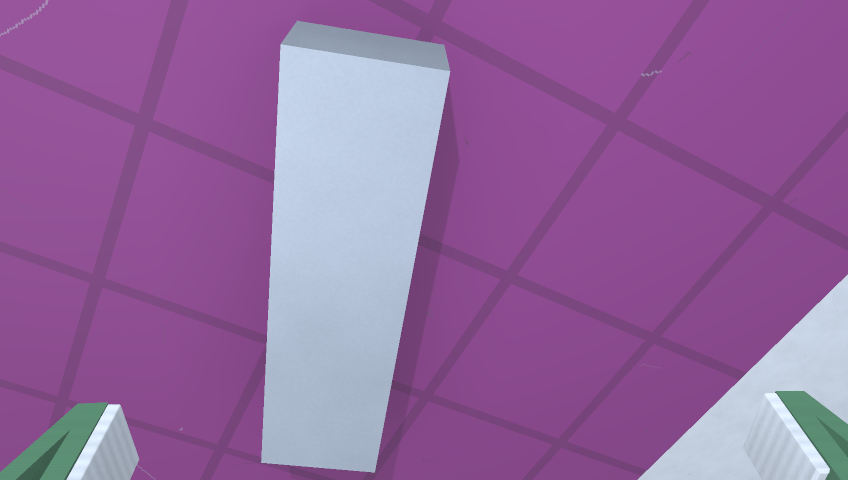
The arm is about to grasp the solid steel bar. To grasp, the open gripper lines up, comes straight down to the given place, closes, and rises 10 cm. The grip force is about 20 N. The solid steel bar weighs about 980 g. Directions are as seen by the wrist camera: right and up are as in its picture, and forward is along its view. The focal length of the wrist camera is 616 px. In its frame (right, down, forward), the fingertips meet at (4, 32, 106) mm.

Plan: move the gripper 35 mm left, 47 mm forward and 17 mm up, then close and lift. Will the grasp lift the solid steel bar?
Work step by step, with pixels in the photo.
Open fingertips: (79, 302) and (511, 297)
Their height above the table: 37 mm
Way in: clear.
Between the pads: nothing. They close 13 mm short of it.
Answer: No
